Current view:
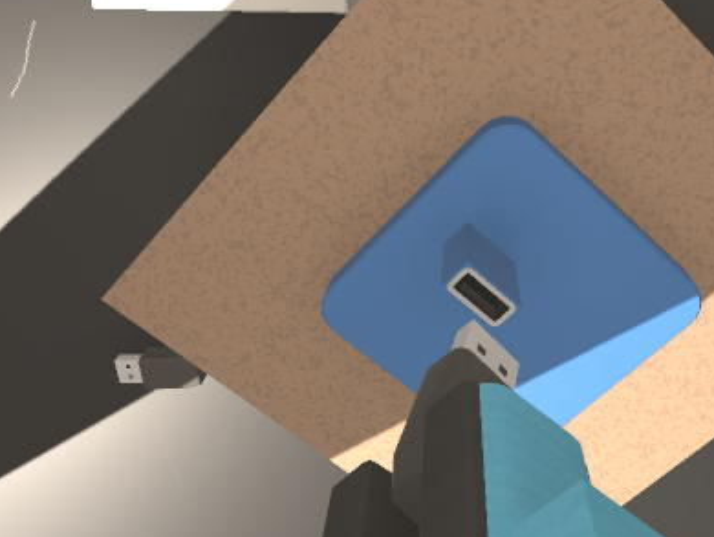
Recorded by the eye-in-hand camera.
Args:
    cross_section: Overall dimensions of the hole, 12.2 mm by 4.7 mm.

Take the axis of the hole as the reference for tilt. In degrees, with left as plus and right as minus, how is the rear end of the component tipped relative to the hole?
+11°
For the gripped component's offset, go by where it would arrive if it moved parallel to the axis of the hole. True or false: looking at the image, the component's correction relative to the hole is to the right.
False
